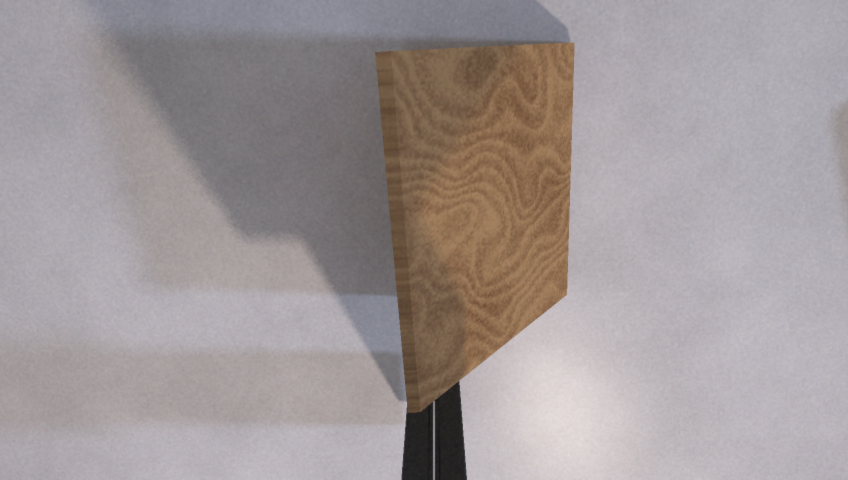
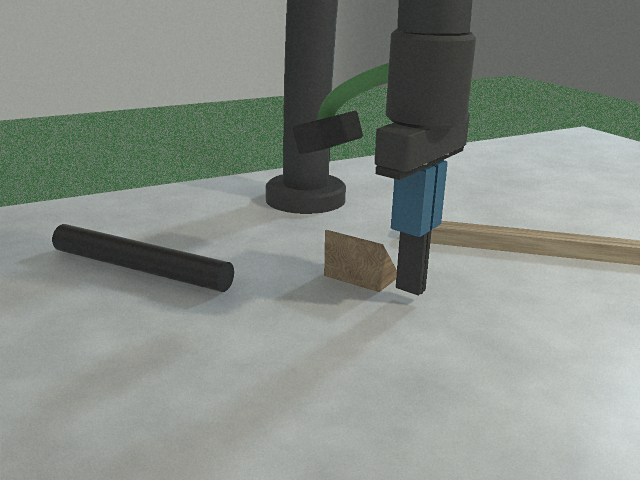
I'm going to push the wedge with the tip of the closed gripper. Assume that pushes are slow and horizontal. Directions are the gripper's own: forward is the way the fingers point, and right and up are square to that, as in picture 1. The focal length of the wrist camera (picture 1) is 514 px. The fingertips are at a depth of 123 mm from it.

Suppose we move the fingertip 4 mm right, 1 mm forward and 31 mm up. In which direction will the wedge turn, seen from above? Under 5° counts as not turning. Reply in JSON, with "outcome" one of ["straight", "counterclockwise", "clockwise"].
{"outcome": "straight"}

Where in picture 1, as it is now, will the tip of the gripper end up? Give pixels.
(452, 294)
